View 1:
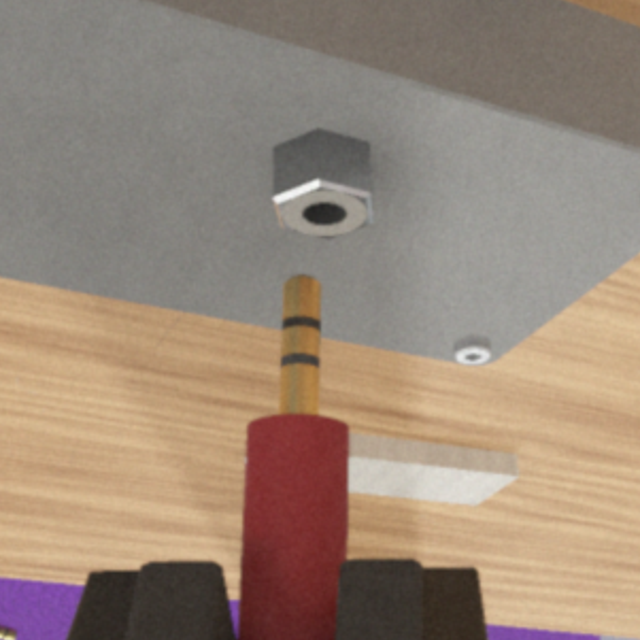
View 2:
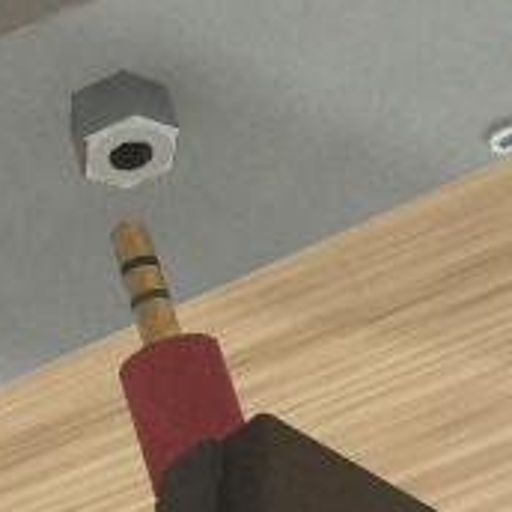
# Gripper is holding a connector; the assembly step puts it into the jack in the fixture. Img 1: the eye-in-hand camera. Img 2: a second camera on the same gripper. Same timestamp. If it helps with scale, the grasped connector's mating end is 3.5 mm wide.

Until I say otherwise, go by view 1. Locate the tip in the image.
(302, 279)

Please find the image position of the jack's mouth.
(324, 213)

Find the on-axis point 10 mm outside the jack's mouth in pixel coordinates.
(325, 307)

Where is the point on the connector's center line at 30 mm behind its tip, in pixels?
(292, 616)

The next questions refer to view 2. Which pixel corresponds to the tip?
(126, 227)

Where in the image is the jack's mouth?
(131, 155)

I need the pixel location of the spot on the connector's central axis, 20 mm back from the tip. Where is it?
(189, 422)

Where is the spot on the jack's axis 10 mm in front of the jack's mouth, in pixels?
(154, 238)

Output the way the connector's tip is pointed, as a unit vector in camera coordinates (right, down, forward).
[-0.35, -0.81, 0.47]

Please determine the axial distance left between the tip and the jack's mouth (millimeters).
7.6 mm

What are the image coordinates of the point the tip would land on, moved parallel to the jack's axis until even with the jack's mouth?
(110, 165)

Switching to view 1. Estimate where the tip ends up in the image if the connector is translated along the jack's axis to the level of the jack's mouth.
(302, 208)

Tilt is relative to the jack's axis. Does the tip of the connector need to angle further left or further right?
Further left

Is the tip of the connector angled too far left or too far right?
Too far right

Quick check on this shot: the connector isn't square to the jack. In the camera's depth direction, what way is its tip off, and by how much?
Toward the camera, 5.8°

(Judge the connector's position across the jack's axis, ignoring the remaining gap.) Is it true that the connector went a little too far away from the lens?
No

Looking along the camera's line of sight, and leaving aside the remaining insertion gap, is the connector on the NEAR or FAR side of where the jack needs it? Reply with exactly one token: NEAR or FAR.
NEAR

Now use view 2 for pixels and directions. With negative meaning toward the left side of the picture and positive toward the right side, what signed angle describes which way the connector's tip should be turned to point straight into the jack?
+2.4°

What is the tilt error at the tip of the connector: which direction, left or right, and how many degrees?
Left, 2.4°
